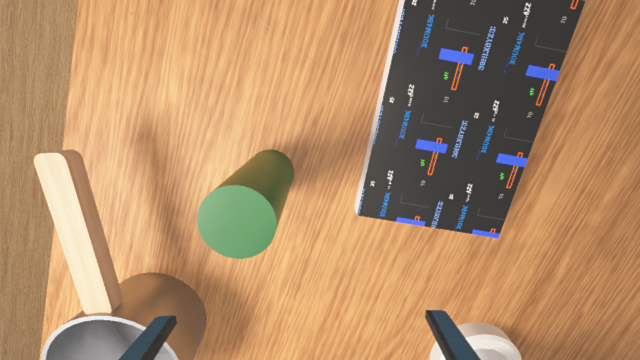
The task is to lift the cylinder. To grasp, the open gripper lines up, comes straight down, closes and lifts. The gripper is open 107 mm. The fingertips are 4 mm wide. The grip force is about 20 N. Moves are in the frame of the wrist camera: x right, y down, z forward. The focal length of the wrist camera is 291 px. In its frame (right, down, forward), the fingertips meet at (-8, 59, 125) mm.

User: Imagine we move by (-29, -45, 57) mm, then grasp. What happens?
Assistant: It's held firmly, and lifts cleanly.
